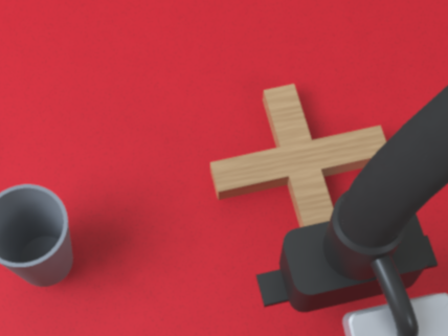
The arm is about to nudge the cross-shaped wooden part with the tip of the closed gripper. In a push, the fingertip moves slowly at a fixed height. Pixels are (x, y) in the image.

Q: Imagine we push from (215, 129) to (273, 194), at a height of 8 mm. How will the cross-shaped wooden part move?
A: It slides, and turns counterclockwise by about 30° (seen from above).
